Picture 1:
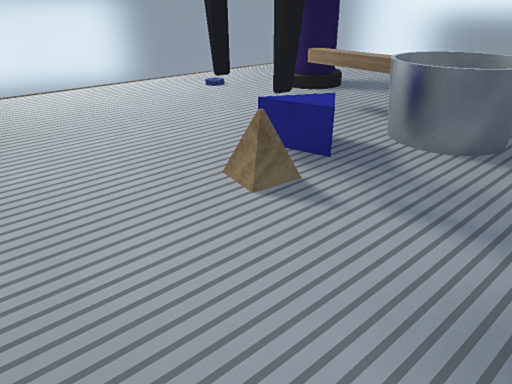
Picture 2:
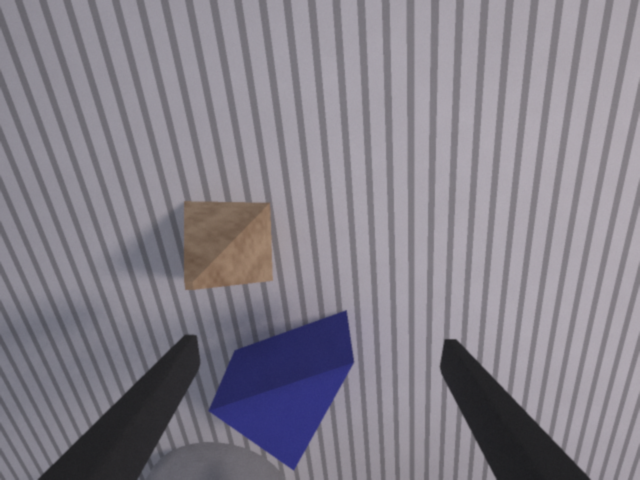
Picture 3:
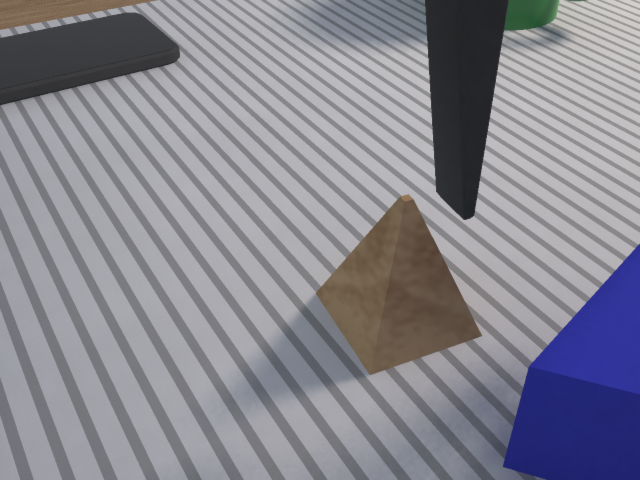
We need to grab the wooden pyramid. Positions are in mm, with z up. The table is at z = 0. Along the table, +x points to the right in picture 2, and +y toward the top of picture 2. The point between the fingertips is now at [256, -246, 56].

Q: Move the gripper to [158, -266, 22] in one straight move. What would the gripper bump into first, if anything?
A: Nothing

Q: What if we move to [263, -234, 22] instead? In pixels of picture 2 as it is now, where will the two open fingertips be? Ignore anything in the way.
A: [241, 275] and [431, 278]

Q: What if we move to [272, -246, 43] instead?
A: [254, 326] and [470, 330]

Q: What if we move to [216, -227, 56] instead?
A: [70, 300] and [326, 305]

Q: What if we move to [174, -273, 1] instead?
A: [98, 323] and [248, 325]

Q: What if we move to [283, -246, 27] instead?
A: [286, 306] and [476, 309]
